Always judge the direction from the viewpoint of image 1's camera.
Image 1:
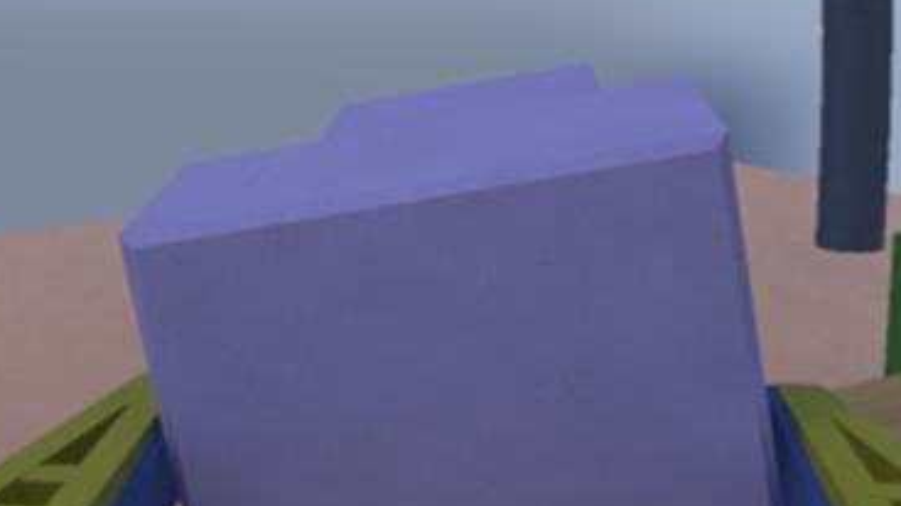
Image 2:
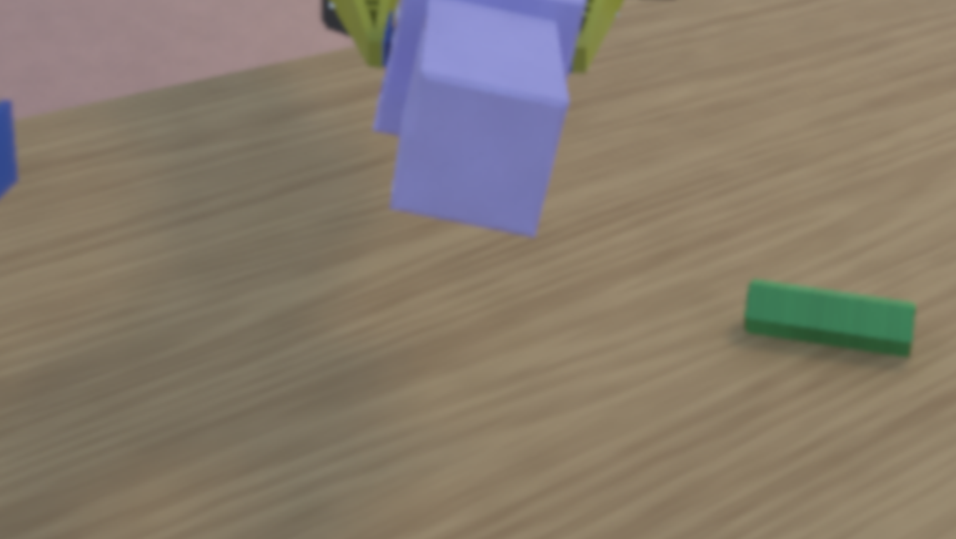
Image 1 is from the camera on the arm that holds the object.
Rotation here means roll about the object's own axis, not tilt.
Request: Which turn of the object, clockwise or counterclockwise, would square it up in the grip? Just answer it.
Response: Clockwise

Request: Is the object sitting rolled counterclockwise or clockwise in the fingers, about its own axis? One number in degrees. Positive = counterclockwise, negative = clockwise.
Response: 11
